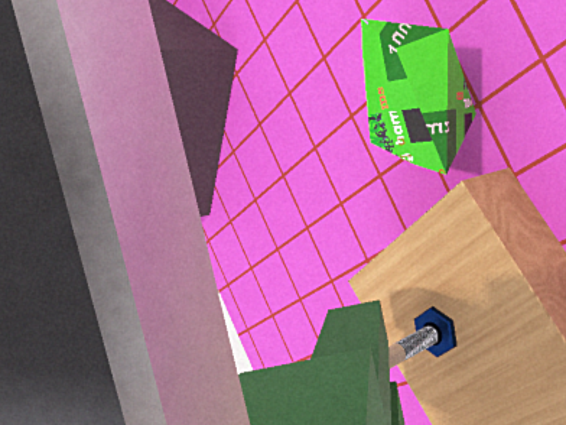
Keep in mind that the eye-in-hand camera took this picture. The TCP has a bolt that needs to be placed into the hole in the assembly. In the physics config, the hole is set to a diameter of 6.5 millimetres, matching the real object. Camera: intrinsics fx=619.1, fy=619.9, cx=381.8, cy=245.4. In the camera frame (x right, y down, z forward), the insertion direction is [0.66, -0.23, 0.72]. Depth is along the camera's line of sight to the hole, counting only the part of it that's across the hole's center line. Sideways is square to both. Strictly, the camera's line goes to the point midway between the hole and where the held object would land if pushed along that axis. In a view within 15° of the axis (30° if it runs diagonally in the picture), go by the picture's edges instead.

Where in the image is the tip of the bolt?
[430, 334]

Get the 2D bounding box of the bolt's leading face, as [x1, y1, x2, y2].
[423, 325, 438, 343]

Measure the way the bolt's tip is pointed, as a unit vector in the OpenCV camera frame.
[0.66, -0.23, 0.72]

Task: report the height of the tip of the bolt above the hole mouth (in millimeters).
2 mm

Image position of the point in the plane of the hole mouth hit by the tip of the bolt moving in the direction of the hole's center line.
[434, 332]

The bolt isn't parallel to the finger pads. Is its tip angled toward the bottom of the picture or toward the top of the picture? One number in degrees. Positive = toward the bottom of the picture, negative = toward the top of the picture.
0.4
